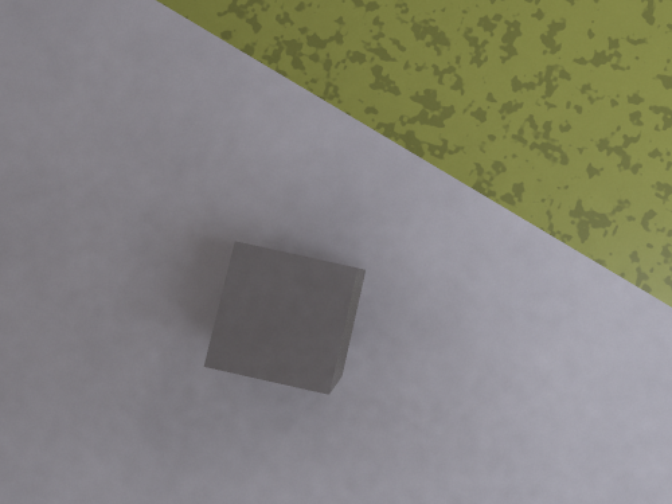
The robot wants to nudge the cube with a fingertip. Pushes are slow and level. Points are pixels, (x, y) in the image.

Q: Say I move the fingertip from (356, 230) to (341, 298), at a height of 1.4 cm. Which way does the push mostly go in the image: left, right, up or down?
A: down

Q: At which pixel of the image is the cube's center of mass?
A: (292, 313)

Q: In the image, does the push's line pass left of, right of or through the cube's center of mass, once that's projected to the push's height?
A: Right of it

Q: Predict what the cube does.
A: It slides, and turns clockwise by about 20° (seen from above).
